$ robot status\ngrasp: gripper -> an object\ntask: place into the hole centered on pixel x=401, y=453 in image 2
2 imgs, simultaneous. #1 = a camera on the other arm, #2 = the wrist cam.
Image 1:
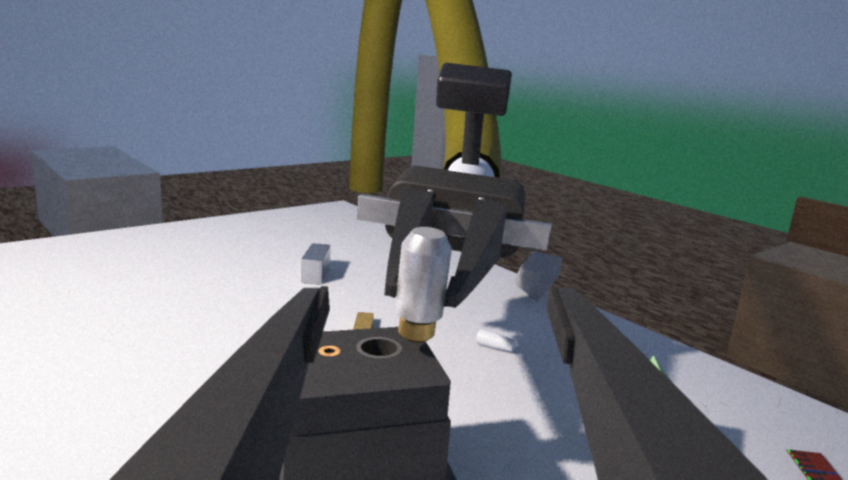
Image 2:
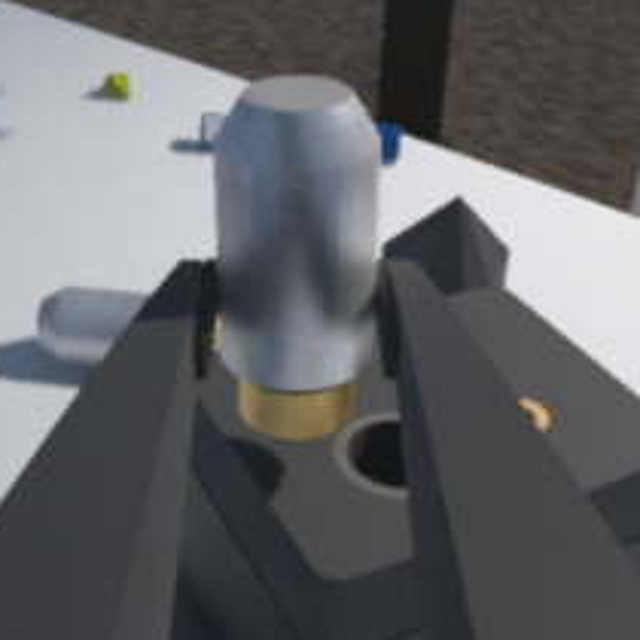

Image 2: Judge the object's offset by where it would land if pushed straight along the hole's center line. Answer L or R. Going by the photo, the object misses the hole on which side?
L
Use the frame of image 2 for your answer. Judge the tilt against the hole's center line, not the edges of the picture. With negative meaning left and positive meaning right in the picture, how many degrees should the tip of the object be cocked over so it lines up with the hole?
-2.8°
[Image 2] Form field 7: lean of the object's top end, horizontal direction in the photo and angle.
Left, 2.8°
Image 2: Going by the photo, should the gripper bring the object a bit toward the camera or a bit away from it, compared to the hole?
A bit away from the camera, 3.5 mm.
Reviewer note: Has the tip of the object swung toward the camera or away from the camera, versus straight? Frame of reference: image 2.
The tip has swung 1.6° toward the camera.
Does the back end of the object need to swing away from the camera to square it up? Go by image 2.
No
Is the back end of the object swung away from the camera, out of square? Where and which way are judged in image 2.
Yes
